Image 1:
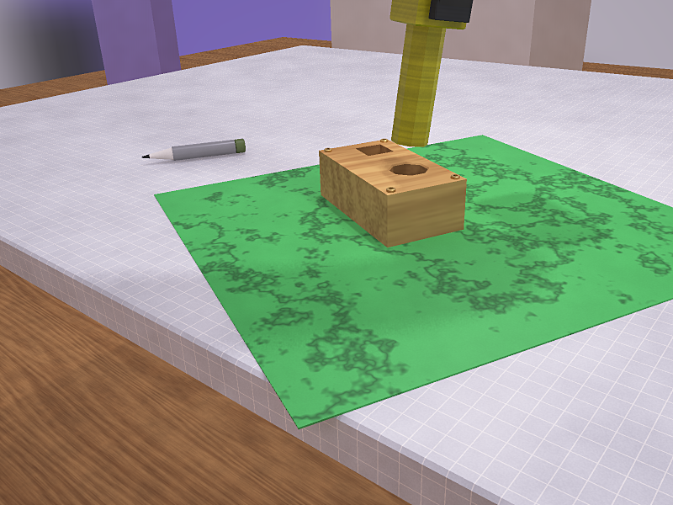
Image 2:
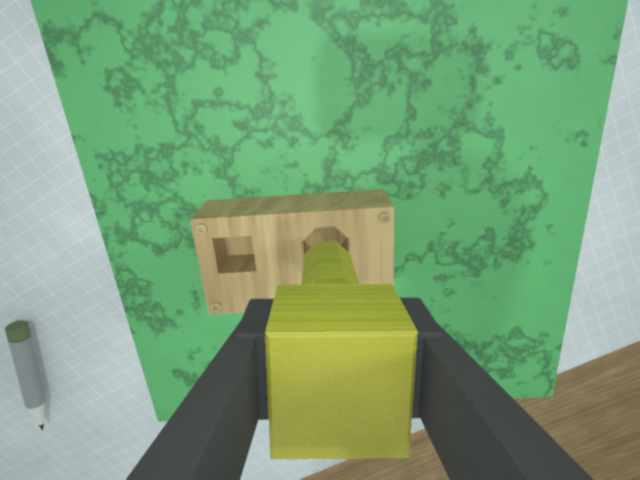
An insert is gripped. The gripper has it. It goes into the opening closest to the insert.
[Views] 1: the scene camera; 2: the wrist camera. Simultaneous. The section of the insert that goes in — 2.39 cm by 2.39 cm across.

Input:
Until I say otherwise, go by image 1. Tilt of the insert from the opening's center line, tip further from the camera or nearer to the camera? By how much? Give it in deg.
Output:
4 deg nearer

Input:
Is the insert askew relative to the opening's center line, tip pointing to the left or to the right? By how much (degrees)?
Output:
7 deg left

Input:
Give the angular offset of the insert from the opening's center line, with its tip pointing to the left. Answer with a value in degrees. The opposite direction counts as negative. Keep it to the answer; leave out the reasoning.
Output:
7
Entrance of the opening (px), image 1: [408, 168]
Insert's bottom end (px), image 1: [409, 142]
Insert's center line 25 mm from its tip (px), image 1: [414, 106]
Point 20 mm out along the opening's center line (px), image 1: [409, 141]
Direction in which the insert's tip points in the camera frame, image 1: [-0.10, 0.91, 0.40]
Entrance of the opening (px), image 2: [326, 249]
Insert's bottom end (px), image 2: [327, 263]
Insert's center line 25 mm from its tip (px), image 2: [328, 280]
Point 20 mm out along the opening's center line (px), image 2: [327, 265]
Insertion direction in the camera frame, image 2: [-0.01, -0.38, 0.93]
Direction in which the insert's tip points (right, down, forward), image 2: [-0.01, -0.24, 0.97]
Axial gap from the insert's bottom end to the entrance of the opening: 19.0 mm
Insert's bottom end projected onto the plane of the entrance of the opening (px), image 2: [326, 249]
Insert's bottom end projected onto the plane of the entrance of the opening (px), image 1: [408, 168]

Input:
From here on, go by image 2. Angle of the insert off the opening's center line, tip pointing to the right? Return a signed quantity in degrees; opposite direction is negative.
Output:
-1

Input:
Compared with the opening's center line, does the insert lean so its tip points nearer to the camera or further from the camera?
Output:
Further
